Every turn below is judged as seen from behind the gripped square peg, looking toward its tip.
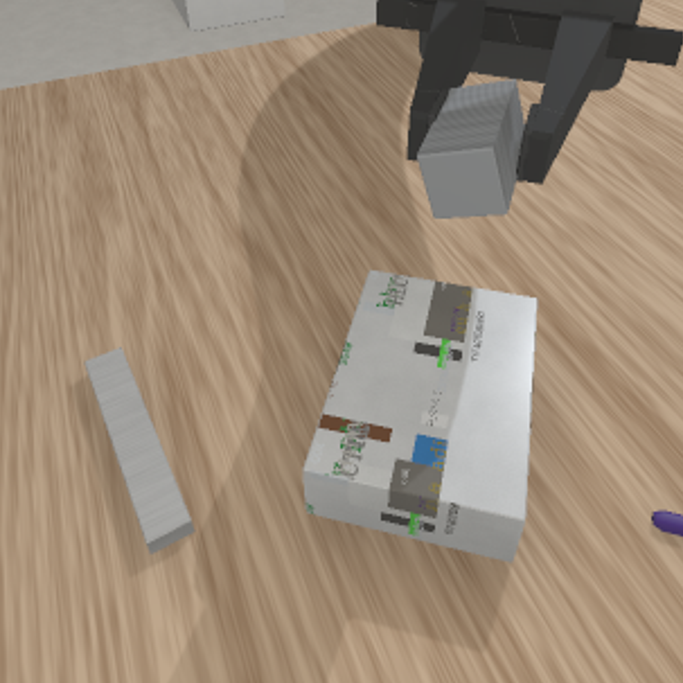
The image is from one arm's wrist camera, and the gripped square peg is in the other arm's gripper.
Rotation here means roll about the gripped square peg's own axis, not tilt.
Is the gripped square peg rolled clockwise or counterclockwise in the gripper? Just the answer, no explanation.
Clockwise
